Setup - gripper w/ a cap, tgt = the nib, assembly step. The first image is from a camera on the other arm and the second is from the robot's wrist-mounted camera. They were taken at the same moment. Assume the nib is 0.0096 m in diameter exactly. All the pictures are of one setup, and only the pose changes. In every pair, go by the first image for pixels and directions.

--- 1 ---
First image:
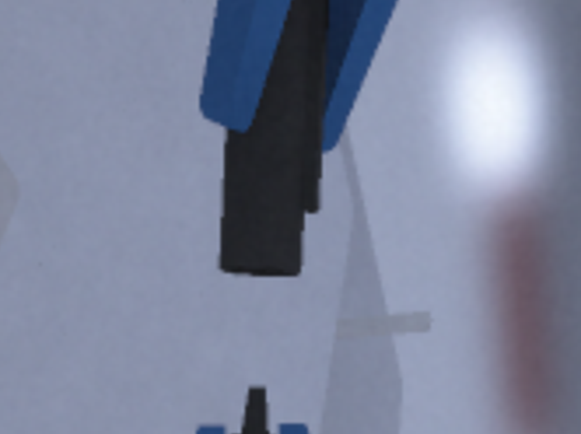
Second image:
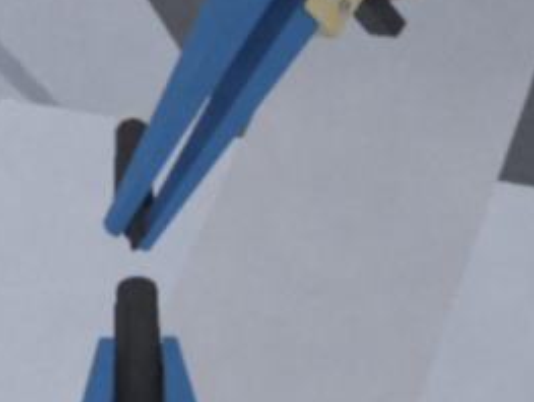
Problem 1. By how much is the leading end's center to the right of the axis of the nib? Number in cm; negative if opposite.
-0.05
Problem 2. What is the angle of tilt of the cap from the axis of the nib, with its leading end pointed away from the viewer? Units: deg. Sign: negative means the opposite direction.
0
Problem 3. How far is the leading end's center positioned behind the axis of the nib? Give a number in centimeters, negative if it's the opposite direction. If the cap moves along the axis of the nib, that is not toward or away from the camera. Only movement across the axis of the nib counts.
-0.05

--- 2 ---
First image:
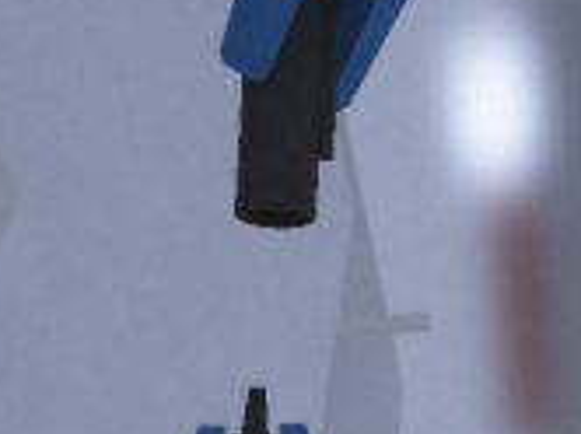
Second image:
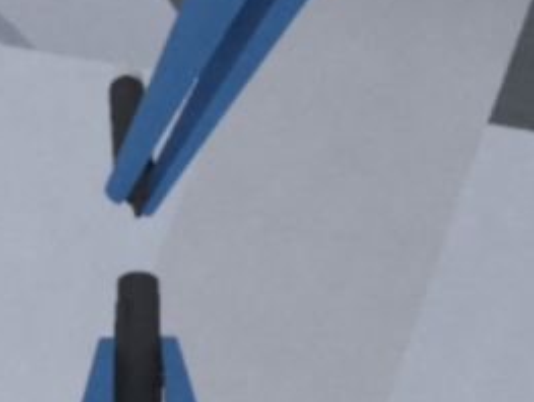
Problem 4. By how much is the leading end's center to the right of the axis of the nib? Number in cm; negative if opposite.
0.16
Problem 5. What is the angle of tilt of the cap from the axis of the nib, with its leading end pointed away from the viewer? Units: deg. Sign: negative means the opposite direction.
-6
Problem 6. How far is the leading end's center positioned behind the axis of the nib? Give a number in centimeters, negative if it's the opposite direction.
0.11

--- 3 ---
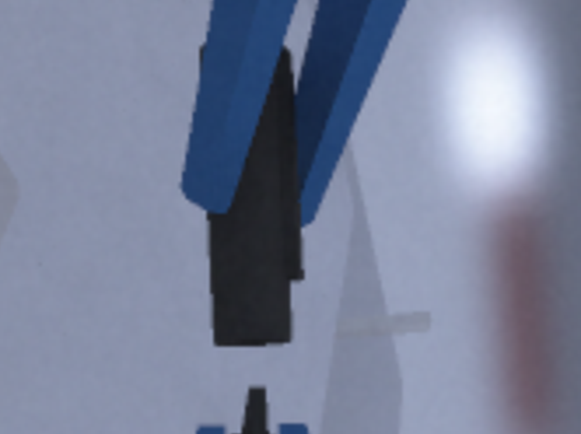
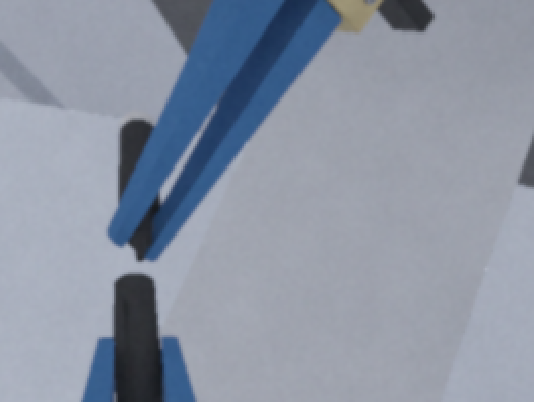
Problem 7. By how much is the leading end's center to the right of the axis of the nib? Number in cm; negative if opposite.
-0.11
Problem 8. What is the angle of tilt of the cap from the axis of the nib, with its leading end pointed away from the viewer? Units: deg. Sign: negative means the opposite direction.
-4
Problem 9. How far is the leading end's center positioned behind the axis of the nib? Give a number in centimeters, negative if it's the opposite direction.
0.47

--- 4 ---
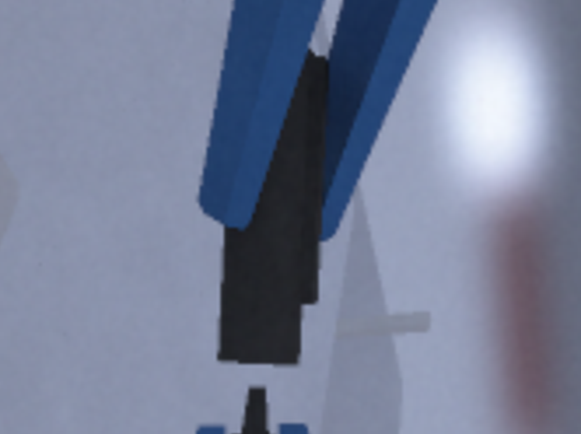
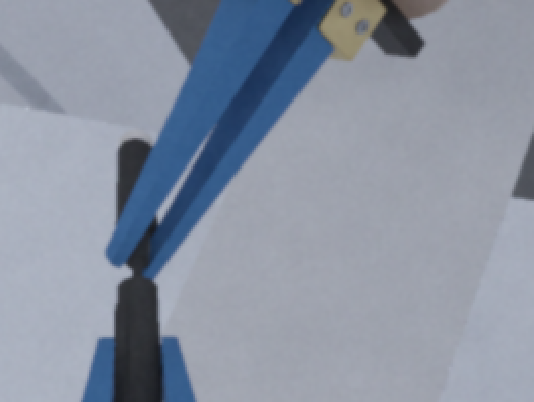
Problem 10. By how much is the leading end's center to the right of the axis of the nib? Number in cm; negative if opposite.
0.00
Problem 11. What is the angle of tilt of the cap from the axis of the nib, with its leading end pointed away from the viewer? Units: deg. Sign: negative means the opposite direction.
0
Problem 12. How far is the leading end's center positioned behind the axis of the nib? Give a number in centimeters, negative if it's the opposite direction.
0.00
